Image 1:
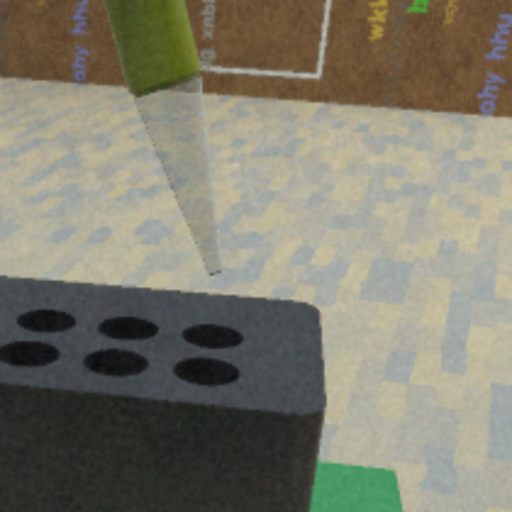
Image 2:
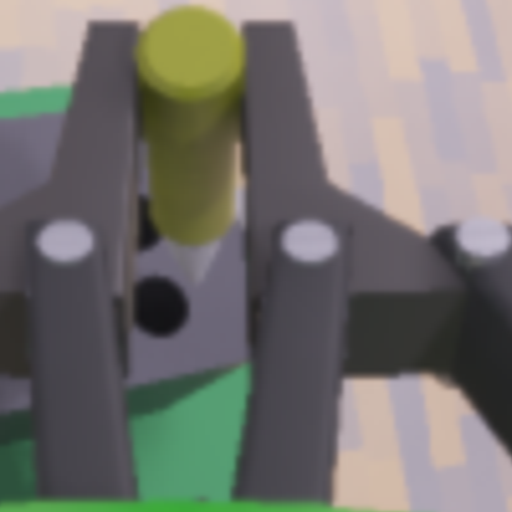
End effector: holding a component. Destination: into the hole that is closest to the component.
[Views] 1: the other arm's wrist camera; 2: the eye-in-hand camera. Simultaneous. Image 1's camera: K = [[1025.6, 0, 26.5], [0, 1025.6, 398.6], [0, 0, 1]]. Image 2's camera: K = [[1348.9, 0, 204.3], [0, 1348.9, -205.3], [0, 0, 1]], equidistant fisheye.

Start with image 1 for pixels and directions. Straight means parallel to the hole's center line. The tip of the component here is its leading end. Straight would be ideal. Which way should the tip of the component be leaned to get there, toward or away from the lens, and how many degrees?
Away from the lens, 8°

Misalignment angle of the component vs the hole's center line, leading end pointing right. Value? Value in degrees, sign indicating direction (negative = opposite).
20
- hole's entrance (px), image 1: [206, 371]
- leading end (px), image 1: [215, 273]
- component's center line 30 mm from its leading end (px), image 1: [163, 75]
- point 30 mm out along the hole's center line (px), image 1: [223, 184]
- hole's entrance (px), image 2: [158, 306]
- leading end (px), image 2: [194, 277]
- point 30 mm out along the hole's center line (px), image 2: [229, 250]
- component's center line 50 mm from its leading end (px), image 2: [192, 142]
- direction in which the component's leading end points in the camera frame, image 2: [0.00, 0.62, 0.78]
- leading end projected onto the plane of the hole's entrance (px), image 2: [158, 306]
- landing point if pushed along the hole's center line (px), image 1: [206, 371]

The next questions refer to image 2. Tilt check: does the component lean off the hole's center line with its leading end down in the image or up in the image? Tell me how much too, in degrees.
down, 1 deg
